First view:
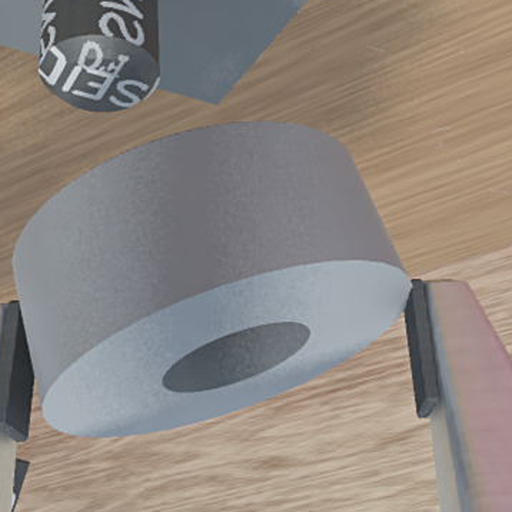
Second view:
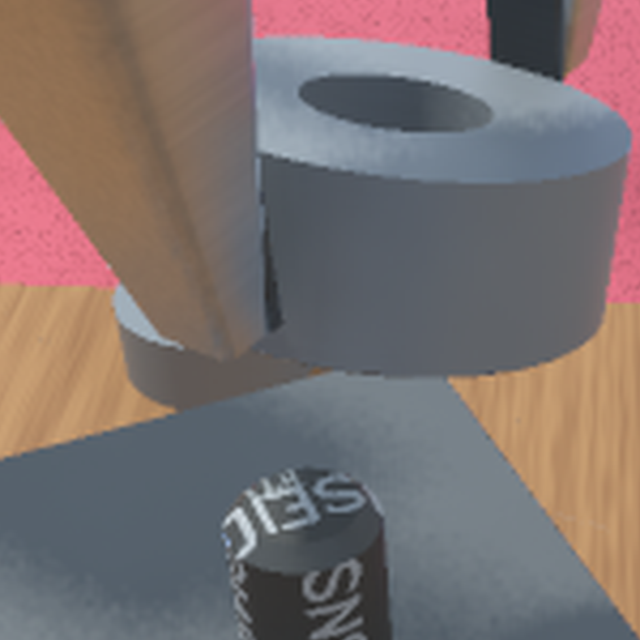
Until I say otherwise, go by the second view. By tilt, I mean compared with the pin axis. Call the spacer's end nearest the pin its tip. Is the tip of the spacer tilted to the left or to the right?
The tip is tilted to the left.
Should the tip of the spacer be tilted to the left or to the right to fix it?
The tip should be tilted to the right.
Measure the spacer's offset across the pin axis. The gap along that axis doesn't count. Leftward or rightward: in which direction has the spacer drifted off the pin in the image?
Rightward
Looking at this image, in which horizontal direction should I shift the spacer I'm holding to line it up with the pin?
To the left.
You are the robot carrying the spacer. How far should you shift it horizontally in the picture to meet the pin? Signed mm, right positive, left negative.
-9 mm
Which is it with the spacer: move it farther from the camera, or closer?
Move it closer to the camera, 6 mm.
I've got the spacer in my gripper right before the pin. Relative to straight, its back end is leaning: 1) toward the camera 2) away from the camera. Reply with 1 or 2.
2
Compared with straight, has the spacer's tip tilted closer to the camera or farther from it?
Closer to the camera.
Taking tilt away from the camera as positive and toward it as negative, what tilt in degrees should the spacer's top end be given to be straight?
-10.6°
